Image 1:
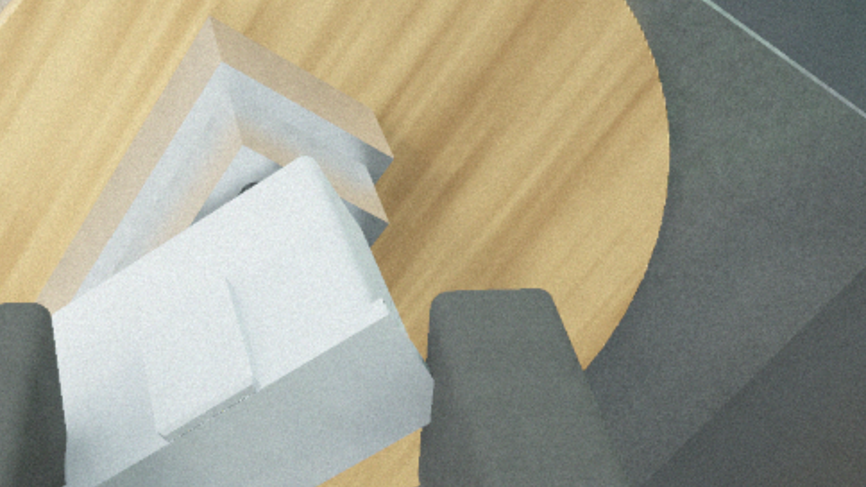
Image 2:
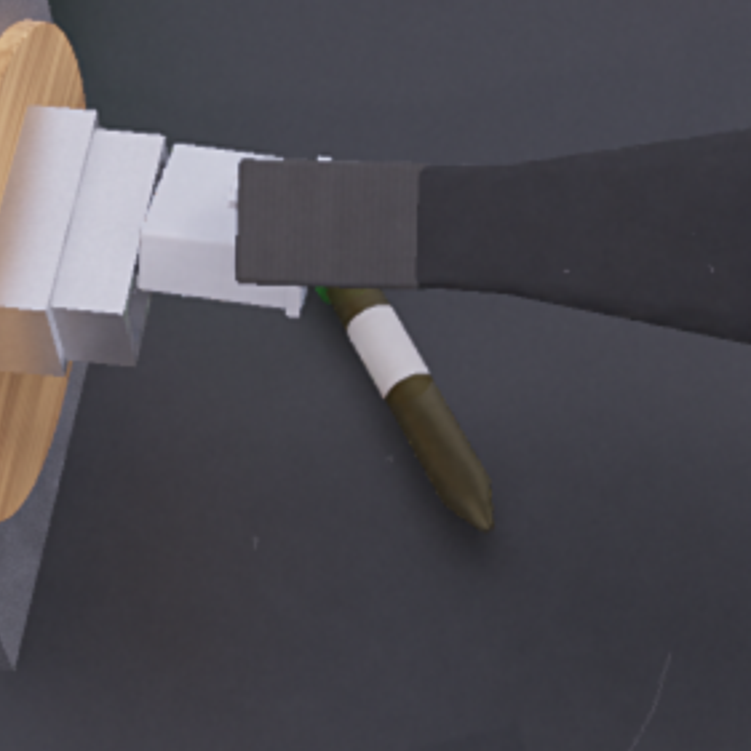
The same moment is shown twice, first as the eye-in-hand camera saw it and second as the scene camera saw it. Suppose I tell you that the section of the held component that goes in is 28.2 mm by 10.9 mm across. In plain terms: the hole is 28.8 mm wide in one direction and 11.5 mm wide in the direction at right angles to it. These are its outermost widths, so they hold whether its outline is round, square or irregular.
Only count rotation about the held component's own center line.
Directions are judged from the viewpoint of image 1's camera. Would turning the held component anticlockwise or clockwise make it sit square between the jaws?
clockwise
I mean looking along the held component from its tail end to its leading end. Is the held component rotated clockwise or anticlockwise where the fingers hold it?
anticlockwise
